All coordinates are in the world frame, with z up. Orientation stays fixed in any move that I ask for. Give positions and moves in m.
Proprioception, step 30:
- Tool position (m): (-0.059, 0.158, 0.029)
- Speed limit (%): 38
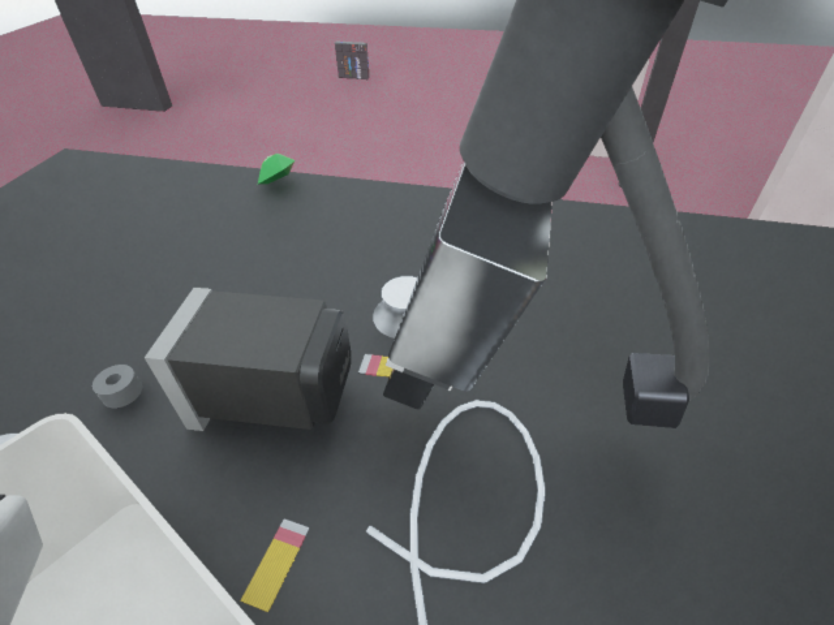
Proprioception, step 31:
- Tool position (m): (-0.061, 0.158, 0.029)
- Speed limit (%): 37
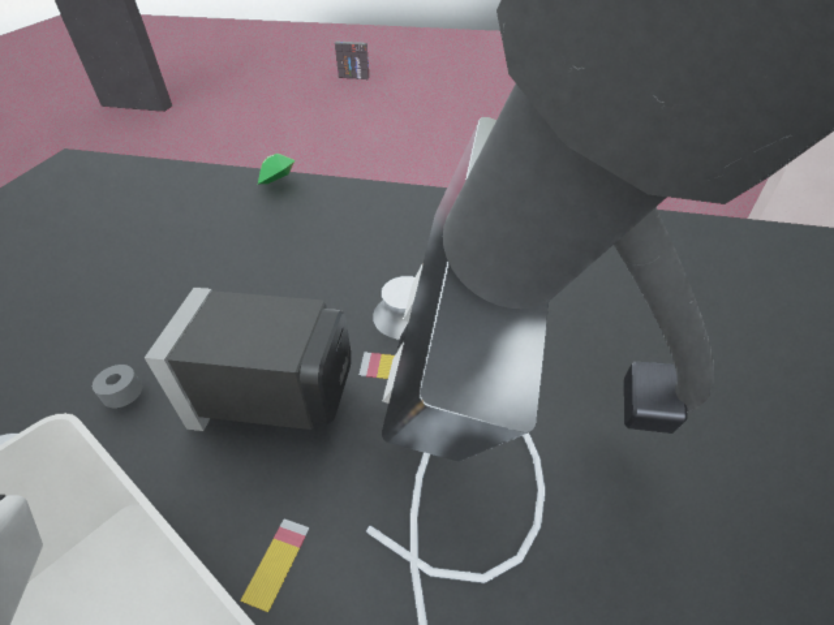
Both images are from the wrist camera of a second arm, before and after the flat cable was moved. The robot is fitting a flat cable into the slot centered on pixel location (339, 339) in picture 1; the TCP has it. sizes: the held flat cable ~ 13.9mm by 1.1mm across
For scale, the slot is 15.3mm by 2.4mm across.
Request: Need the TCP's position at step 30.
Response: (-0.059, 0.158, 0.029)
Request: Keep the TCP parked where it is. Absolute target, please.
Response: (-0.061, 0.158, 0.029)
